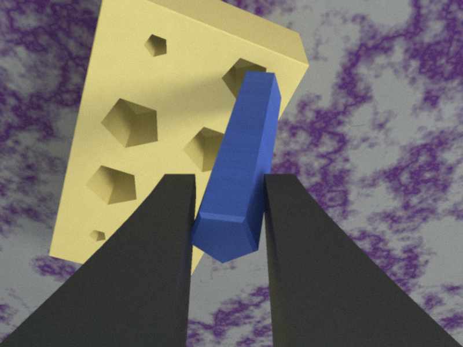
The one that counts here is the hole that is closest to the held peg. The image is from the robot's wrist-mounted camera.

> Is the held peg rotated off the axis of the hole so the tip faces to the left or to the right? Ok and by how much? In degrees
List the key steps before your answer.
Tip at [260, 88]
50 mm back along its center line: [237, 179]
If it were straight, that would be at [270, 188]
The difference has a component of 32.3 px to the left
At about 4.23 px/mm, that's 32.3 / 4.23 = 7.6 mm
Its back end leans asin(7.6 / 50) = 9° that way, so its tip points to the right
Answer: Right, 9 degrees
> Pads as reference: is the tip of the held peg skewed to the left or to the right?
Right
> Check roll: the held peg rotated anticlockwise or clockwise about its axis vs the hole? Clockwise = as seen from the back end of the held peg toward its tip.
Anticlockwise
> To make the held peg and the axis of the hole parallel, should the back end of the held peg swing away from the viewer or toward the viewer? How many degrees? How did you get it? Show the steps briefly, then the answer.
Tip at [260, 88]
50 mm back along its center line: [237, 179]
If it were straight, that would be at [270, 188]
The difference has a component of 9.3 px toward the viewer
At about 3.2 px/mm, that's 9.3 / 3.2 = 2.9 mm
Its back end leans asin(2.9 / 50) = 3° that way, so its tip points away from the viewer
Answer: Away, 3 degrees
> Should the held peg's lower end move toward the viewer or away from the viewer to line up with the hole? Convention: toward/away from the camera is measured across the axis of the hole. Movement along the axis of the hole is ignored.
Toward
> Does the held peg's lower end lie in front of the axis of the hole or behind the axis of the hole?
Behind
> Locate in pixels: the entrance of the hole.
[245, 79]
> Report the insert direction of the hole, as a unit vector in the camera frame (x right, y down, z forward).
[0.01, -0.62, 0.78]
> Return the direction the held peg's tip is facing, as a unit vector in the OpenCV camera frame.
[0.17, -0.58, 0.80]
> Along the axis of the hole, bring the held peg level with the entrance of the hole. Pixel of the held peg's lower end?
[259, 85]
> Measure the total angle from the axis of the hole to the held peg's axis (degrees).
9 degrees
